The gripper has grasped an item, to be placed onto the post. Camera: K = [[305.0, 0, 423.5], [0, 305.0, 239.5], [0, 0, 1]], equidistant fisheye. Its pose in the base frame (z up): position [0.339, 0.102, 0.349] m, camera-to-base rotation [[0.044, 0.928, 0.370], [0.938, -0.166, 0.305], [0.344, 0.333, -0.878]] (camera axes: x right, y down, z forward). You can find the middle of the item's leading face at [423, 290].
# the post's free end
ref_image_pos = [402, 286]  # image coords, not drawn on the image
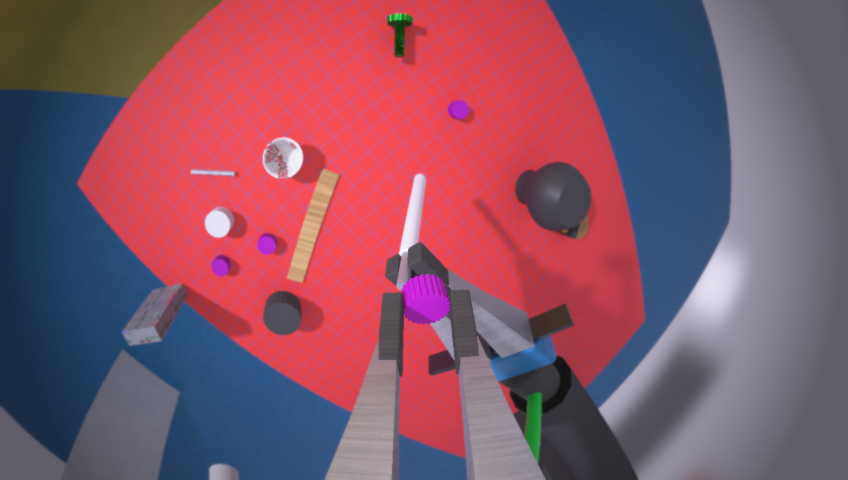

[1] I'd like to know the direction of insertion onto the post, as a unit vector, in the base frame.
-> [-0.25, 0.40, -0.88]

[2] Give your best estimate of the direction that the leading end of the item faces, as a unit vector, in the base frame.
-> [-0.27, 0.19, -0.94]

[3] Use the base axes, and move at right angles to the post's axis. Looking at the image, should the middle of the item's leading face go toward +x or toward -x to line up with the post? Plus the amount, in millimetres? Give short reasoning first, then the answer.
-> Move to the right ≈ -10.8 mm, along [0.16, 0.92, 0.37]
Move further from the camera ≈ 1.6 mm, along [0.96, -0.05, -0.29]
x: -10.8 × 0.16 + 1.6 × 0.96 = -0.2 mm
=> 0.2 mm -x

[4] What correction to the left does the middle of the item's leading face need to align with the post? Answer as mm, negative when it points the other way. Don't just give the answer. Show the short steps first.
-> Leading end at [423, 290], post at [402, 286]
Gap along the axis ≈ 2.6 mm
Pushed straight on, it lands at [423, 286]
Its miss has a component of 20.8 px to the right
Scale that way ≈ 1.92 px/mm
Offset = 20.8 / 1.92 = 10.8 mm
=> 10.8

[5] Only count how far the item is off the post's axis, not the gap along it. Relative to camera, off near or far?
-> Near

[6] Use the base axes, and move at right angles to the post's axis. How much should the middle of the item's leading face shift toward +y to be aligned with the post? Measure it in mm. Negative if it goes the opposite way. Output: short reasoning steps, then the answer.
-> Move to the right ≈ -10.8 mm, along [0.16, 0.92, 0.37]
Move further from the camera ≈ 1.6 mm, along [0.96, -0.05, -0.29]
y: -10.8 × 0.92 + 1.6 × -0.05 = -10.0 mm
=> -10.0

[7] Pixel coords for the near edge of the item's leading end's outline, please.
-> [425, 275]

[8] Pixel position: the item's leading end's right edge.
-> [443, 289]

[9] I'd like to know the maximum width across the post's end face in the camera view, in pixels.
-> 13

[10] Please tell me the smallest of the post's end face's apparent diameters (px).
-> 9

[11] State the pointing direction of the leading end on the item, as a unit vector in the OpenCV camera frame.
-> [-0.16, -0.60, 0.79]

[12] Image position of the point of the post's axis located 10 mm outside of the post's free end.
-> [400, 300]

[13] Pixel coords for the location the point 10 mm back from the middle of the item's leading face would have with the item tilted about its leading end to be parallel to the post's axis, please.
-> [422, 304]

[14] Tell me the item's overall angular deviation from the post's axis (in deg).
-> 12
